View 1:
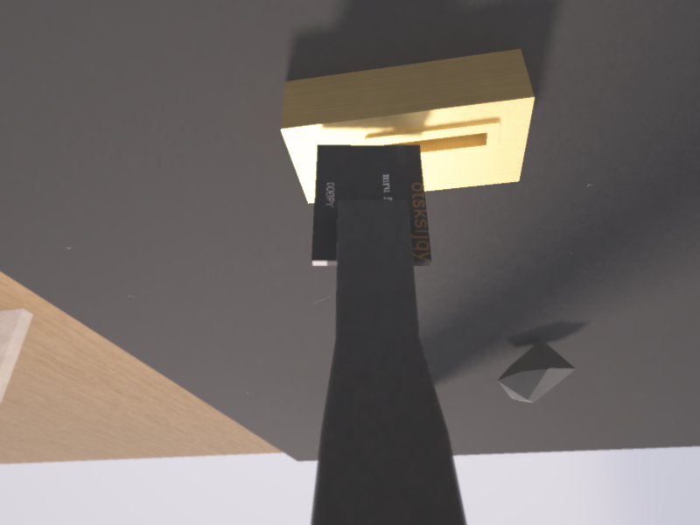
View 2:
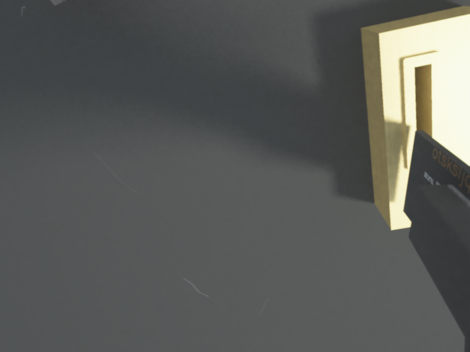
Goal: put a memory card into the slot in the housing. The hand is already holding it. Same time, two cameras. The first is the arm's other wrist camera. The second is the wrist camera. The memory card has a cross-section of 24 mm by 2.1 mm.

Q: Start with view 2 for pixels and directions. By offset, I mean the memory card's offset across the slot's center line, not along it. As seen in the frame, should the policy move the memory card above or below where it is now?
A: Above
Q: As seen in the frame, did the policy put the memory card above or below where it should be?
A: Below
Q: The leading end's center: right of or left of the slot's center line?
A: Left
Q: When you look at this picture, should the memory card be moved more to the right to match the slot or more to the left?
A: right
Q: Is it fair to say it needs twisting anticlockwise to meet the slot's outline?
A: Yes
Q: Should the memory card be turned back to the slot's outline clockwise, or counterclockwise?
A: counterclockwise
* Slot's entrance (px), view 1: (431, 145)
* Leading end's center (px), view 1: (368, 147)
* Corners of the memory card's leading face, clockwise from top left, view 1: (316, 143), (419, 144), (418, 150), (317, 150)
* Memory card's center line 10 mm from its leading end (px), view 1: (369, 179)
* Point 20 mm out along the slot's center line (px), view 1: (439, 211)
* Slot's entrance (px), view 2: (424, 115)
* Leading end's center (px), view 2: (412, 172)
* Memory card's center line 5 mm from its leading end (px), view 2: (419, 179)
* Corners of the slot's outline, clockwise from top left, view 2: (414, 67), (431, 63), (432, 158), (417, 161)
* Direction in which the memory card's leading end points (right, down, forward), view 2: [0.01, -0.41, 0.91]
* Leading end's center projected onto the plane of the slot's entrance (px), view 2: (408, 168)
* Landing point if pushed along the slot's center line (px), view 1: (368, 139)
